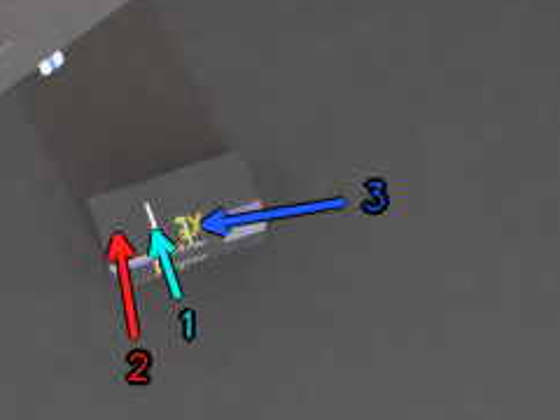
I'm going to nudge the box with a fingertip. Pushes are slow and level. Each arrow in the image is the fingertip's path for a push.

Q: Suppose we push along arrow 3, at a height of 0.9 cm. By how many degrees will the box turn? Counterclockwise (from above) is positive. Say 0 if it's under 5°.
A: 0
